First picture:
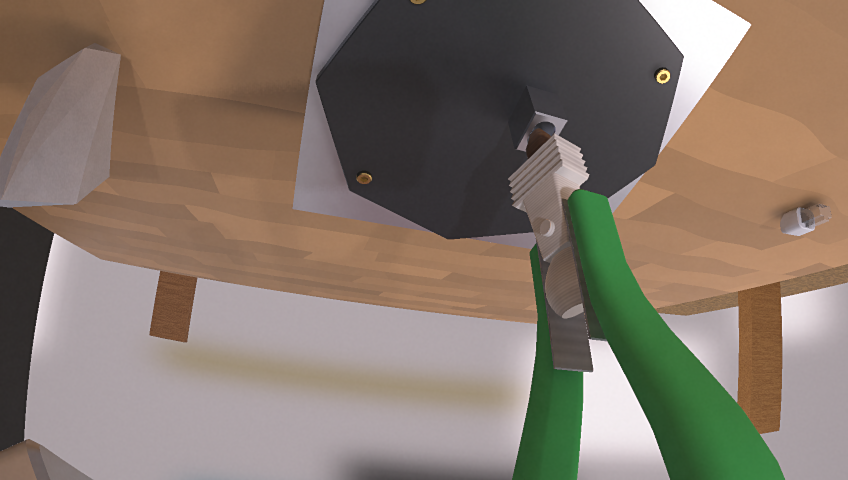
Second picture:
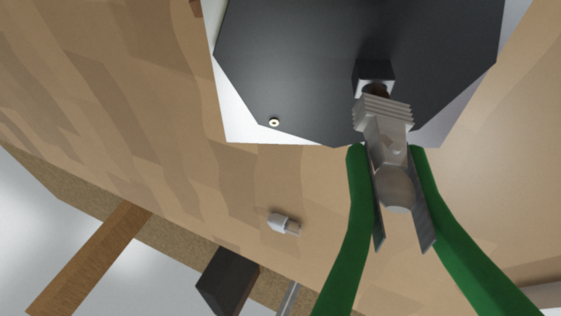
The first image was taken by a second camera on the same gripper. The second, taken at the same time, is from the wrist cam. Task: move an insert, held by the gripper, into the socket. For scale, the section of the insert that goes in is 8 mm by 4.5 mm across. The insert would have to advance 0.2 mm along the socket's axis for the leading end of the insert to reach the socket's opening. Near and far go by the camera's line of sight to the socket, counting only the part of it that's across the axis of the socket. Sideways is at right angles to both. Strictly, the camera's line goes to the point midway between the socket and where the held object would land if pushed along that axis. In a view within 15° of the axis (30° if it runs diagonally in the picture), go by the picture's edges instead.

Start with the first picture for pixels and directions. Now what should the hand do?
Roll the insert 15° counterclockwise, as seen from its tail end. Shift the insert 1.1 mm right and 1.4 mm to the far side. Then push it straight in.
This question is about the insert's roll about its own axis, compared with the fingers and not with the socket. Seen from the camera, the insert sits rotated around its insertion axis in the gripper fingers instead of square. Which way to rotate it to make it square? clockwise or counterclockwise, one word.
counterclockwise
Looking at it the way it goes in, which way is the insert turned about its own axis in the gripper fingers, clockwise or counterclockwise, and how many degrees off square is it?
15° clockwise
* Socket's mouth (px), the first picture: (541, 135)
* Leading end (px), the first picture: (536, 133)
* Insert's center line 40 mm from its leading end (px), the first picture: (567, 267)
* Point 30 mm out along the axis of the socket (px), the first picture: (567, 226)
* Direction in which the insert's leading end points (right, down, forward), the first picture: [0.00, -0.80, 0.60]
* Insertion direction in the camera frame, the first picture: [-0.01, -0.77, 0.63]
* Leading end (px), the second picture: (376, 86)
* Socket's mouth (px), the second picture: (374, 89)
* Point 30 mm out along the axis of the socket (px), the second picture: (388, 154)
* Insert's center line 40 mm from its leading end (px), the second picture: (392, 178)
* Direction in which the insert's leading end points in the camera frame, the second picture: [0.07, -0.79, 0.61]
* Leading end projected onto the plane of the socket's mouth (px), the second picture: (376, 86)
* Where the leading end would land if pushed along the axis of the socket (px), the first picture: (535, 133)
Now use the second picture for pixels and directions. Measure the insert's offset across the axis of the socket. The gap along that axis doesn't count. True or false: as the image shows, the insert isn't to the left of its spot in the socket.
True
